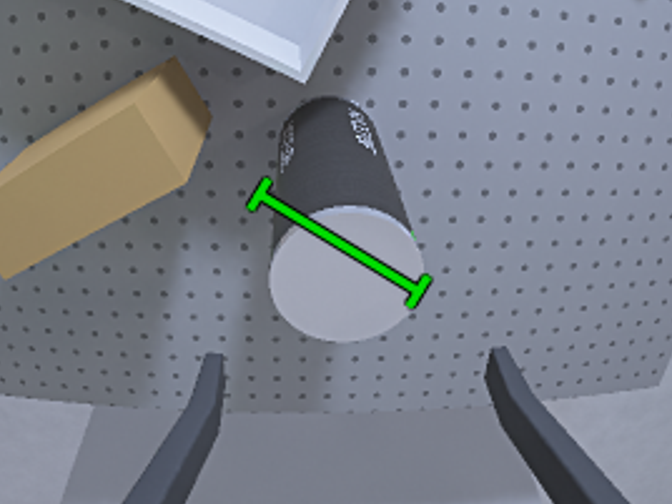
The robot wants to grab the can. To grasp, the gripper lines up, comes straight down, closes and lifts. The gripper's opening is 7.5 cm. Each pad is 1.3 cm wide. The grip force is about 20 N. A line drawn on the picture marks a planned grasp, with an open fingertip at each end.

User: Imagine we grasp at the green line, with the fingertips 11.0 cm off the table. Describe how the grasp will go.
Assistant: It's held firmly, and lifts cleanly.
